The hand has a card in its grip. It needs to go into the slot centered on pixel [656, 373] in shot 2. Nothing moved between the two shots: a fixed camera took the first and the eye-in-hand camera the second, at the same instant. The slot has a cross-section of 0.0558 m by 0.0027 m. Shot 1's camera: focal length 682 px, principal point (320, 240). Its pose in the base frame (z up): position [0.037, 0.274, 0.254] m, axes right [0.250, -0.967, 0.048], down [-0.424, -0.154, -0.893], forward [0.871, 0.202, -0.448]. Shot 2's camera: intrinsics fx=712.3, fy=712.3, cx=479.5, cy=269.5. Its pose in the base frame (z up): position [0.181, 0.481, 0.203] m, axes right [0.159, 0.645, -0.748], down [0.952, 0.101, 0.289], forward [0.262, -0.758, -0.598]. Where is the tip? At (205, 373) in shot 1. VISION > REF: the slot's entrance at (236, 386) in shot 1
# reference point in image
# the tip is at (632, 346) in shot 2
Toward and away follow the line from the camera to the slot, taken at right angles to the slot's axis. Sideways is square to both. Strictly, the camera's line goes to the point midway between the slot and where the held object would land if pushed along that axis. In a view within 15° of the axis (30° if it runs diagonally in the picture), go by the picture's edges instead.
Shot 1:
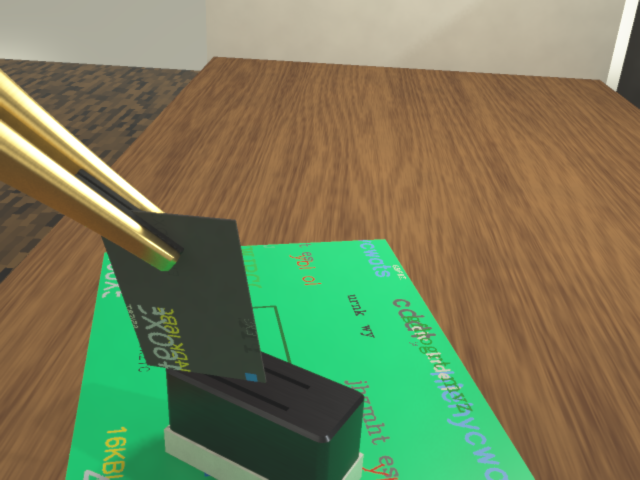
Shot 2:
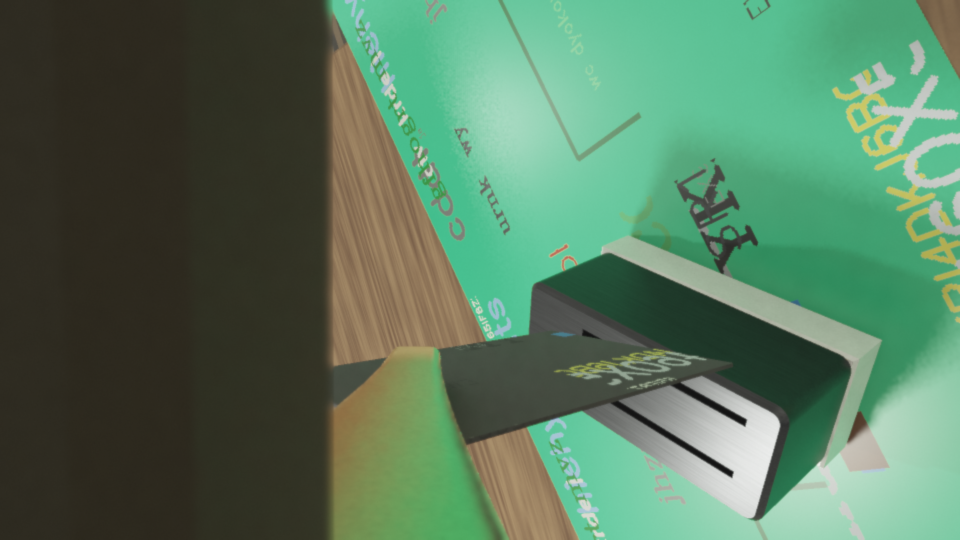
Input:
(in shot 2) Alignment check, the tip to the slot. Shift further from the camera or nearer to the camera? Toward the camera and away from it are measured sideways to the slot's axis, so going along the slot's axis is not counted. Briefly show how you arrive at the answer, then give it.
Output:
Shot 2: tip at (632, 346), slot at (656, 373)
Shot 1: tip at (205, 373), slot at (236, 386)
Let g be the gap along the axis, d the offset away from shot 2's camera, and s the offset downward in shot 2
s ≈ -9.3 mm
In shot 2 it looks 1.2 mm out along the axis: 0.7 g + 0.71 d + 0.02 s = 1.2
In shot 1 it looks -13.0 mm across the axis (right is positive): 0.97 d - 0.25 s = -13.0
Solving: g = 18.0 mm, d = -15.8 mm
Answer: Further
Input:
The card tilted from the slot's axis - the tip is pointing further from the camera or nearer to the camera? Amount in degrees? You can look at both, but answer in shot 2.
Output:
Further, 11°
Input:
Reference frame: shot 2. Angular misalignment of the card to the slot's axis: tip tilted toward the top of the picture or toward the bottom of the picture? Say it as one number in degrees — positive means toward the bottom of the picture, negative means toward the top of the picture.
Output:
10
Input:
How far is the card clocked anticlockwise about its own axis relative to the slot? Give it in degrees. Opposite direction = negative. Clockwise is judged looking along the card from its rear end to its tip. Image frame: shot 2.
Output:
17
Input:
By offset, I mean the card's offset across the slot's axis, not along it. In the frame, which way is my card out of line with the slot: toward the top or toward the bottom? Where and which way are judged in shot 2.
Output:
top
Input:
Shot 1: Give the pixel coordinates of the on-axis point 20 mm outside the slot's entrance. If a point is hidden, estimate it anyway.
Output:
(236, 350)
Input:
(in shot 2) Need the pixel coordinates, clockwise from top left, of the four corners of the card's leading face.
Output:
(555, 331), (727, 361), (727, 365), (555, 334)
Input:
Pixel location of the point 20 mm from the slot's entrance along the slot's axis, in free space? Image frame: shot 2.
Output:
(611, 402)
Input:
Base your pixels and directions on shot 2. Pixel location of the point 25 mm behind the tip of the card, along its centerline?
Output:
(569, 359)
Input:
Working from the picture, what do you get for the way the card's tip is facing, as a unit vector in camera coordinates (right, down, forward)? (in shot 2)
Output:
[0.73, -0.05, 0.69]
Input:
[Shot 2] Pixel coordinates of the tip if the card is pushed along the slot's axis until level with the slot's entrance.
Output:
(674, 323)
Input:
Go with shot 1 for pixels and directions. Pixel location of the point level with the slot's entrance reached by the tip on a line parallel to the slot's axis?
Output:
(206, 406)
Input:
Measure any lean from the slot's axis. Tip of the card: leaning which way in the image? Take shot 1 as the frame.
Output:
Right
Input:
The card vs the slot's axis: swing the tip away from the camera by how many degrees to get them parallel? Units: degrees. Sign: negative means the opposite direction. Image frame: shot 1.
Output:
-12
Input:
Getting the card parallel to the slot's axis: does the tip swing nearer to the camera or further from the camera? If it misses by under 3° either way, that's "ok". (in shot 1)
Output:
Nearer
